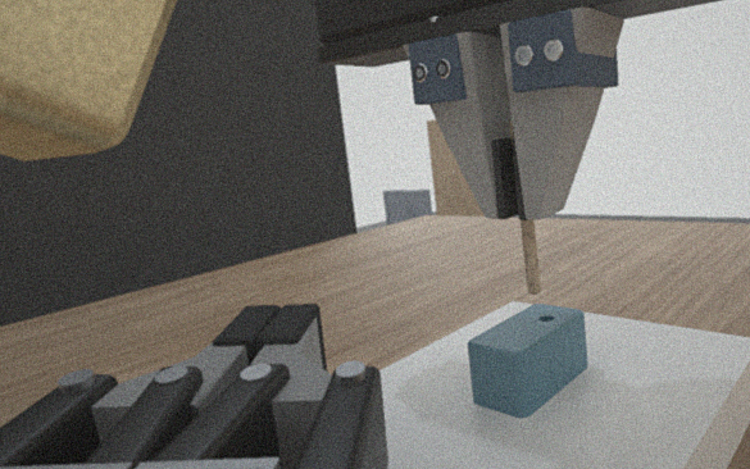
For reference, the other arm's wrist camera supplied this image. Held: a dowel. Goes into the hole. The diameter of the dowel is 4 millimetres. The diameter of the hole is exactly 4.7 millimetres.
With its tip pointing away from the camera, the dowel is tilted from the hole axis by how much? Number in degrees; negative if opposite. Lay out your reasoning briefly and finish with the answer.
Tip at [535, 294]
20 mm back along its center line: [527, 227]
If it were straight, that would be at [529, 227]
The difference has a component of 0.2 px further from the camera
At about 0.64 px/mm, that's 0.2 / 0.64 = 0.3 mm
Its back end leans asin(0.3 / 20) = 1° that way, so its tip points nearer to the camera
Final answer: -1
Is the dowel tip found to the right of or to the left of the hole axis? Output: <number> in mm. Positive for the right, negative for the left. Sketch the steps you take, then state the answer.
Tip at [535, 294], hole at [546, 318]
Gap along the axis ≈ 7.5 mm
Pushed straight in, it lands at [537, 318]
Its miss has a component of 9.5 px to the left
Scale that way ≈ 3.4 px/mm
Offset = 9.5 / 3.4 = 2.8 mm
Final answer: -2.8
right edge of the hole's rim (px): [554, 318]
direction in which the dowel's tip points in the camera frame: [0.11, 0.99, 0.12]
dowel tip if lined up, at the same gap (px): [544, 294]
